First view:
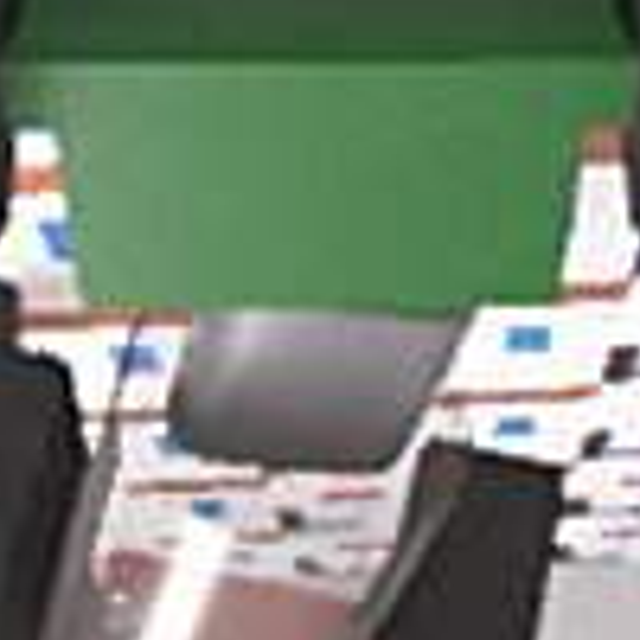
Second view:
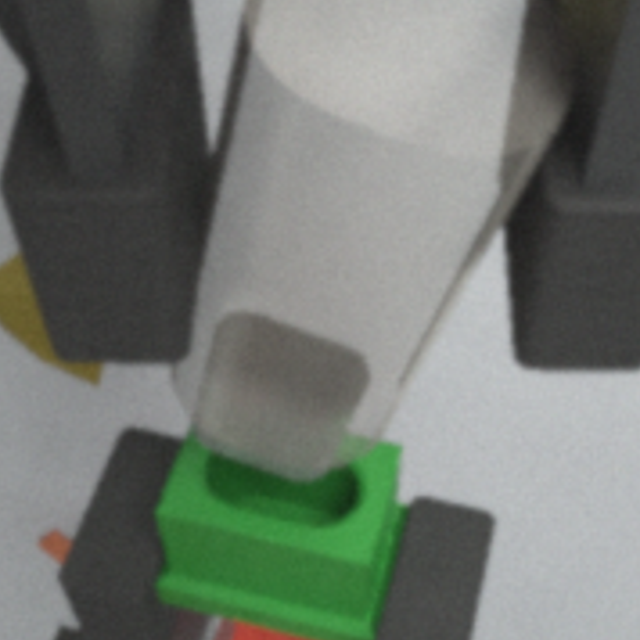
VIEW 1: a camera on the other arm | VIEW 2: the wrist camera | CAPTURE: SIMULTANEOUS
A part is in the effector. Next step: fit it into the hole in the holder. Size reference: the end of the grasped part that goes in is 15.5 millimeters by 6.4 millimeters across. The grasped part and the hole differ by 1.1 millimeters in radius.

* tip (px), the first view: (356, 267)
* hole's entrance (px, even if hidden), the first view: (319, 192)
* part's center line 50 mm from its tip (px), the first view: (200, 626)
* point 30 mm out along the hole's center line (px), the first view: (320, 456)
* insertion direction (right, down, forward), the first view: [0.00, -0.60, -0.80]
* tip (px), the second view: (261, 440)
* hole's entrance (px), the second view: (281, 476)
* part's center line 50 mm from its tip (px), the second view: (369, 151)
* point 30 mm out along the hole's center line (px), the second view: (269, 323)
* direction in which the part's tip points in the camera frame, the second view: [-0.24, 0.55, 0.80]
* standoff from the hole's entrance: 0.0073 m
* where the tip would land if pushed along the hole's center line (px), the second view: (264, 472)
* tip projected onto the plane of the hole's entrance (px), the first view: (357, 192)
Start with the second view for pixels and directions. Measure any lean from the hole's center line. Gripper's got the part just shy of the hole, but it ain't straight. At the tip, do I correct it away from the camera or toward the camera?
Toward
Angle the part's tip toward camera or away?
toward
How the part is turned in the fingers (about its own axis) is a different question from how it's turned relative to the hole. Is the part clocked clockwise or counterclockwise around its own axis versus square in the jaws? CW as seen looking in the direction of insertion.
clockwise
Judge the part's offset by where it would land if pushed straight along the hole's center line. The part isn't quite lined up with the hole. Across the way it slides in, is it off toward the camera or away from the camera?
away
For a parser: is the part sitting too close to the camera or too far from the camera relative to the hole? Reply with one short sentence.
It is too far from the camera.
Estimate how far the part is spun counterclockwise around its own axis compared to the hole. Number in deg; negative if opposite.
-1
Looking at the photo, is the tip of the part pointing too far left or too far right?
It's pointing too far left.
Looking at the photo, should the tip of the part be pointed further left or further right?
It should be pointed further right.
